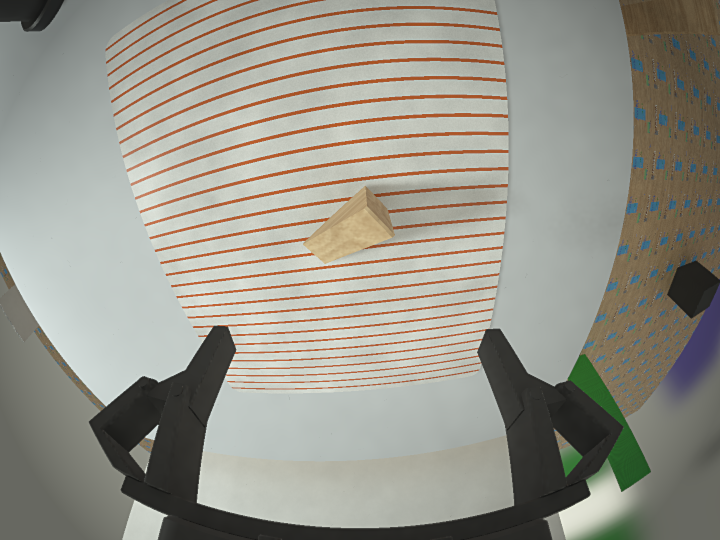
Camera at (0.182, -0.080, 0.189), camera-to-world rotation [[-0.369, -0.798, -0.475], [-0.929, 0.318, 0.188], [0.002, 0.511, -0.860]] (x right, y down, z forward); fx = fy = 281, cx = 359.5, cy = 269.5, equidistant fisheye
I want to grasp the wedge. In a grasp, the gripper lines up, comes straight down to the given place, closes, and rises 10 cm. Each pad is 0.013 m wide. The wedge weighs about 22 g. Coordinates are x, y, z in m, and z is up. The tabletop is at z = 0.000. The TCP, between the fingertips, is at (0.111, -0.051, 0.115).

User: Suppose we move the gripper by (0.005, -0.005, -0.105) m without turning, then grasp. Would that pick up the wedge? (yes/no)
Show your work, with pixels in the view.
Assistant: Open fingertips: (290, 224) and (433, 226)
Their height above the table: 0.010 m
Way in: clear.
The fingers overlap it by 0.036 m from their tips.
Width at the pads: 0.036 m
Once gripped, the pads press on it head-on.
Weight: about 22 g
Center of mass: (352, 226), 0.003 m horizontally from the middle of where it's gripped
The pads can hold that.
Answer: yes

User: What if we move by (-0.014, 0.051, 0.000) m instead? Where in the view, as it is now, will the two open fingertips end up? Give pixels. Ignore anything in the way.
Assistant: (180, 375) and (373, 392)

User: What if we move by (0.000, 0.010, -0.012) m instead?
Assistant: (225, 325) and (451, 329)
